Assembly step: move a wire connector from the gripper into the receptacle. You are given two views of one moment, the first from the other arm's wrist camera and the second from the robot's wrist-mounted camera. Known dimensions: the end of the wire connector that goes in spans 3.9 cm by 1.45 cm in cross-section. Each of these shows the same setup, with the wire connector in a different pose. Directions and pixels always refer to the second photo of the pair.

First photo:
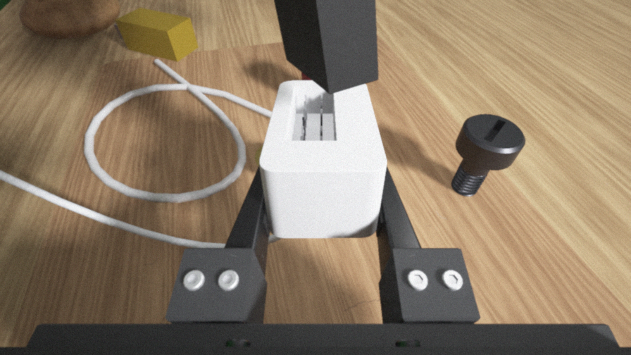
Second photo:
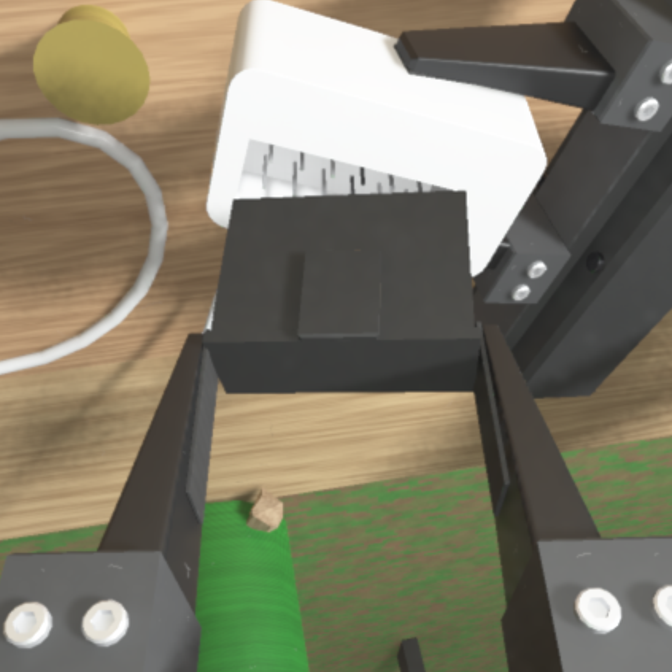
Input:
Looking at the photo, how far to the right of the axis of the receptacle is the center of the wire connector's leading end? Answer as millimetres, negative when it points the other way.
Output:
1.2

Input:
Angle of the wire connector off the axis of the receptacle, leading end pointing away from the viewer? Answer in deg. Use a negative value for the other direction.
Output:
-7

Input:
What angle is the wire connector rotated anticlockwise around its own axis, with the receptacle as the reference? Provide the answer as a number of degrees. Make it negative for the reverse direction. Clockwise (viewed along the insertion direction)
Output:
22

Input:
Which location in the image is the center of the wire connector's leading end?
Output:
(351, 223)

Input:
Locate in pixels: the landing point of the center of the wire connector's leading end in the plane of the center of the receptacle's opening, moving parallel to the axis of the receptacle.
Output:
(348, 177)

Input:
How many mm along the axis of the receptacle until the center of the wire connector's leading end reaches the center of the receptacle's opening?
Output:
13.4 mm

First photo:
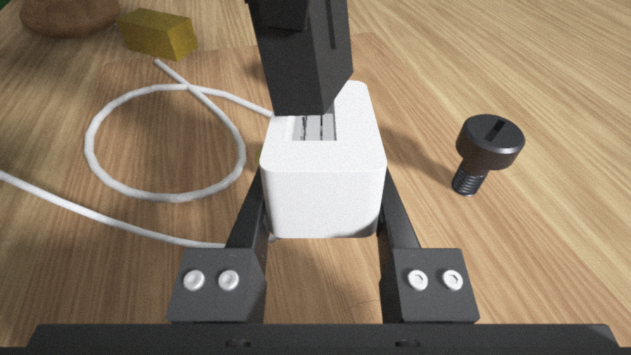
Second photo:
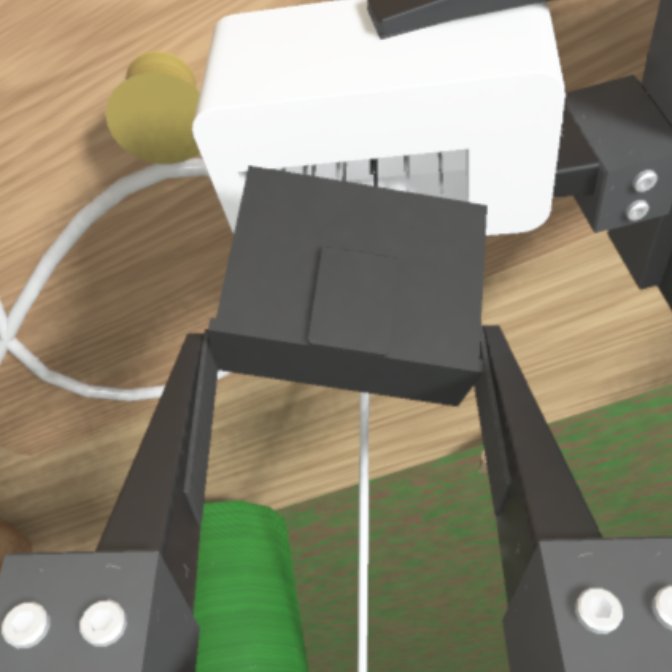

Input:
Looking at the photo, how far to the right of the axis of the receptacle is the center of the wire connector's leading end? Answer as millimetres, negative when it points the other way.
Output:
1.3

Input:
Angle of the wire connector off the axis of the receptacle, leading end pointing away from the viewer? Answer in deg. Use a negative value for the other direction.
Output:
-9

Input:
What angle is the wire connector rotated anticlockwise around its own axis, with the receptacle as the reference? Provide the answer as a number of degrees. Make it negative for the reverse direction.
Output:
-16

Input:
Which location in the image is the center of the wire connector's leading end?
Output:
(363, 210)

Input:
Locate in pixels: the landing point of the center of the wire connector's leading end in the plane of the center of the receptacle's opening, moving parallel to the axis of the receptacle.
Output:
(364, 182)

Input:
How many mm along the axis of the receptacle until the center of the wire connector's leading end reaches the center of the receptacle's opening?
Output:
6.7 mm

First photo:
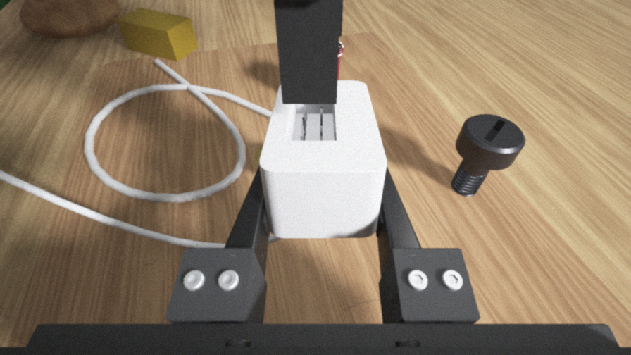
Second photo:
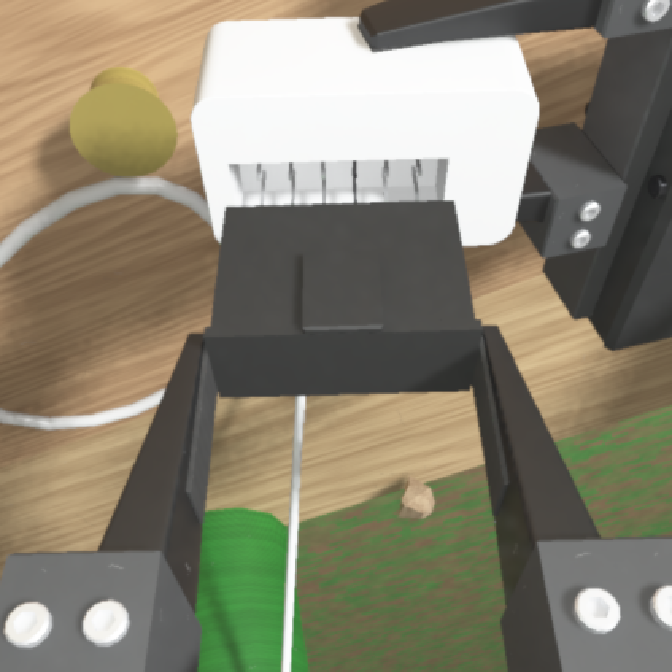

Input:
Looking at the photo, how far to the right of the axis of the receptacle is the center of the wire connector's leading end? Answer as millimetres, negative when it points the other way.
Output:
0.0

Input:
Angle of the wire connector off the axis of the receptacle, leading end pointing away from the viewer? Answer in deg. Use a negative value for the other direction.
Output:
0

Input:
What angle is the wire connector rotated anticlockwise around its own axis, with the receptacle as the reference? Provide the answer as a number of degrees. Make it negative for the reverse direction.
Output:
0

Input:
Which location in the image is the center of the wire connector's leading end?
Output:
(340, 234)

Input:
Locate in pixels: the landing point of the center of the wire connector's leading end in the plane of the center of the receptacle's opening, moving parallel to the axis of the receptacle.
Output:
(339, 195)

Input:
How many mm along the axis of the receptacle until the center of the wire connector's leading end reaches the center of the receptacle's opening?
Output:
11.0 mm

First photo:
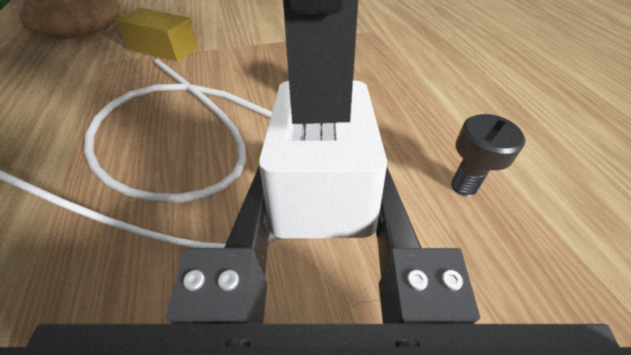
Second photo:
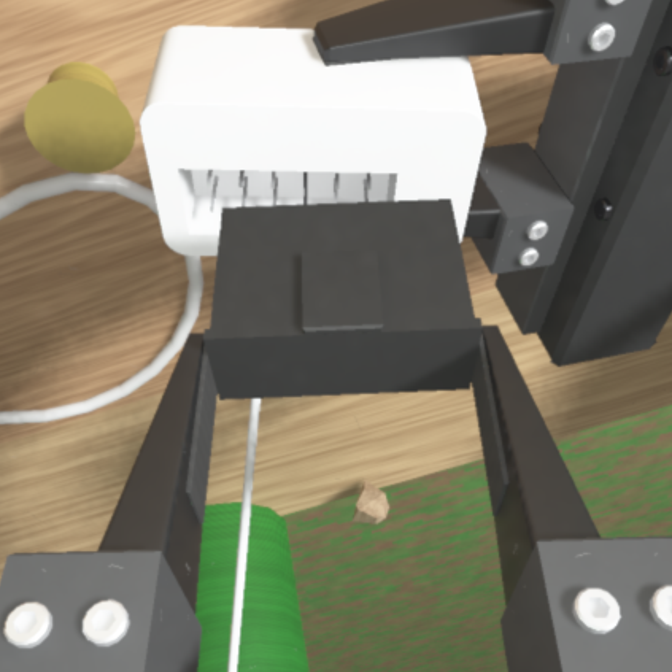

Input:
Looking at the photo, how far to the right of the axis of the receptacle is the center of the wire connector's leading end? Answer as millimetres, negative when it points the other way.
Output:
8.9

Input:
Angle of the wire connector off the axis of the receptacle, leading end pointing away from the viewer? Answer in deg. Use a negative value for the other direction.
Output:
0

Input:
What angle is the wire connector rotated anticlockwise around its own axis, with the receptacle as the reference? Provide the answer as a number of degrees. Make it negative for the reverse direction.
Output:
3

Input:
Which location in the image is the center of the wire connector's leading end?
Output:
(337, 234)

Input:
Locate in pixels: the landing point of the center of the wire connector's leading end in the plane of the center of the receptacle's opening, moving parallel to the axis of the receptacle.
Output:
(336, 197)

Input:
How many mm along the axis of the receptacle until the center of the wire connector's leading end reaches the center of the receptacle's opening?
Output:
10.5 mm
